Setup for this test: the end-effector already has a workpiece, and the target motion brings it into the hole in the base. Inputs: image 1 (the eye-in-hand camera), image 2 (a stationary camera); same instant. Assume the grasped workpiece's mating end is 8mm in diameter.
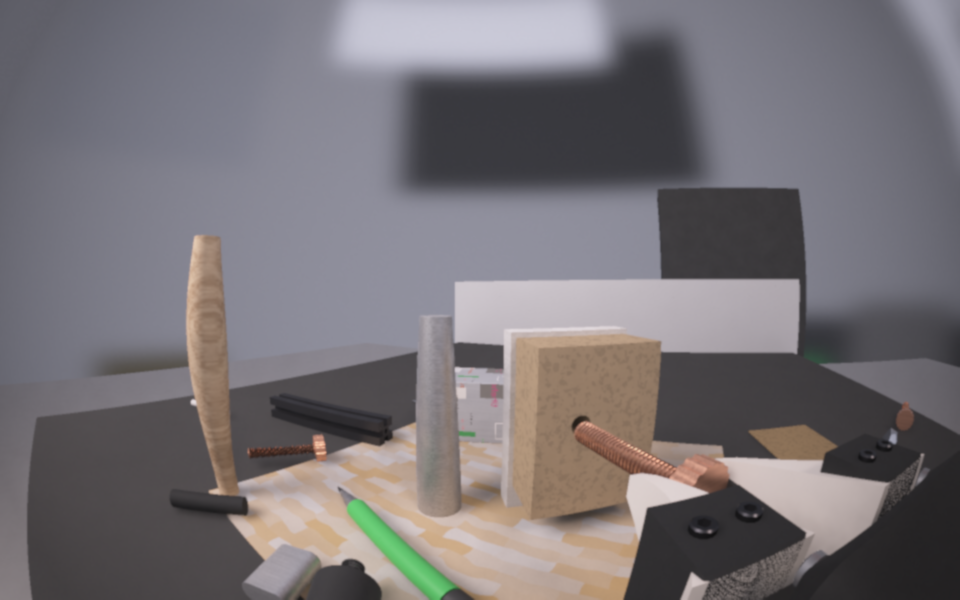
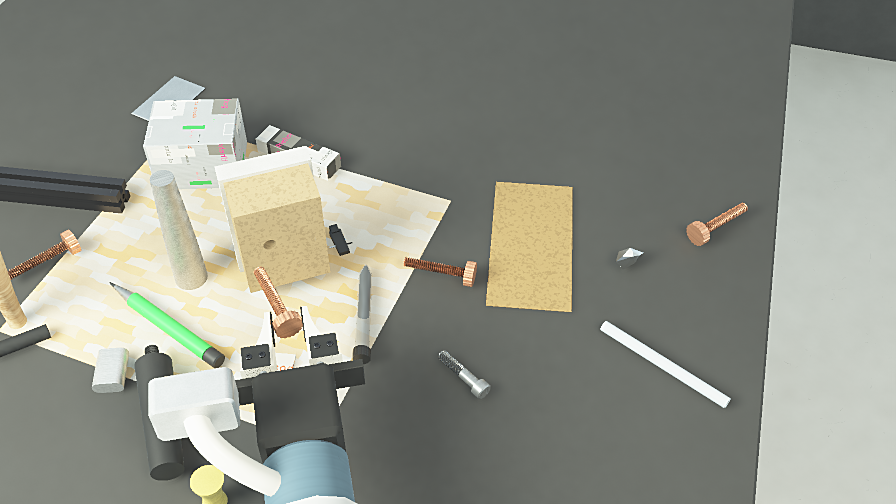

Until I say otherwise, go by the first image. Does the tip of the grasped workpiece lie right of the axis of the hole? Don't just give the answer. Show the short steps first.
Tip at (583, 431), hole at (581, 425)
Gap along the axis ≈ 29.0 mm
Pushed straight in, it lands at (554, 407)
Its miss has a component of 28.0 px left
Scale that way ≈ 2.17 px/mm
Offset = 28.0 / 2.17 = 12.9 mm
Answer: no

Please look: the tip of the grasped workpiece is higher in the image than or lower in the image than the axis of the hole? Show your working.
Tip at (583, 431), hole at (581, 425)
Gap along the axis ≈ 29.0 mm
Pushed straight in, it lands at (554, 407)
Its miss has a component of 20.6 px up in the image
Scale that way ≈ 2.19 px/mm
Offset = 20.6 / 2.19 = 9.4 mm
Answer: higher

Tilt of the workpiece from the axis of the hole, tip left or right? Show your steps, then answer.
Tip at (583, 431)
30 mm back along its center line: (639, 464)
If it were straight, that would be at (626, 467)
The difference has a component of 14.0 px right
At about 3.04 px/mm, that's 14.0 / 3.04 = 4.6 mm
Its back end leans asin(4.6 / 30) = 9° that way, so its tip points left
Answer: left
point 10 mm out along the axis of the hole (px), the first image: (591, 433)
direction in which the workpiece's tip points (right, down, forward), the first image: [-0.28, 0.00, 0.96]
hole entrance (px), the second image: (270, 244)
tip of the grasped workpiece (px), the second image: (258, 270)
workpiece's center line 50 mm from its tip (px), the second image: (286, 322)
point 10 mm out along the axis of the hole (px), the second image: (273, 254)
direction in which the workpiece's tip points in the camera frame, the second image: [-0.48, -0.66, 0.58]
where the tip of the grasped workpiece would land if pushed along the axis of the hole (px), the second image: (250, 240)
